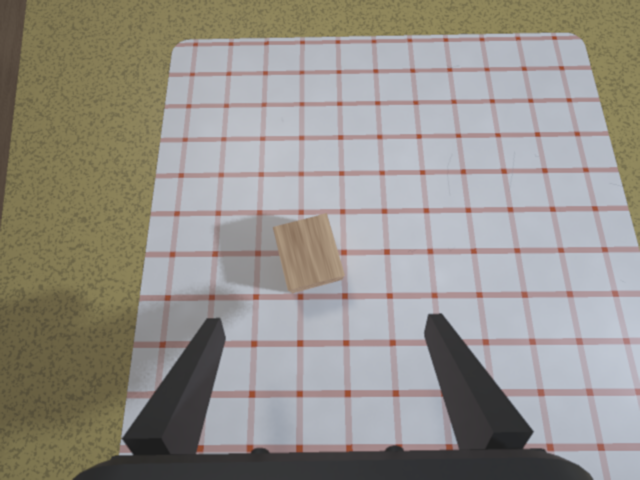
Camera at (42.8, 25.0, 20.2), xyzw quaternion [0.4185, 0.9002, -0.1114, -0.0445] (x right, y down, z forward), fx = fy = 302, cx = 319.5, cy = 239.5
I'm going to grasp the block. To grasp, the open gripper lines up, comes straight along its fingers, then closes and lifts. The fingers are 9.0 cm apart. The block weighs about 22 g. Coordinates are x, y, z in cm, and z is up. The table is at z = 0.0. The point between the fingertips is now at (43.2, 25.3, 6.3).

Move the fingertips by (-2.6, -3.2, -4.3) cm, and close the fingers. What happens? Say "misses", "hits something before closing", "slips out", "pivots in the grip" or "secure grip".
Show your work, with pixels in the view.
Open fingertips: (237, 256) and (383, 252)
Their height above the table: 2.0 cm
Way in: clear.
The fingers overlap it by 1.6 cm from their tips.
Width at the pads: 3.9 cm
Once gripped, the pads press on it head-on.
Weight: about 22 g
Center of mass: (309, 254)
The pads can hold that.
Answer: secure grip
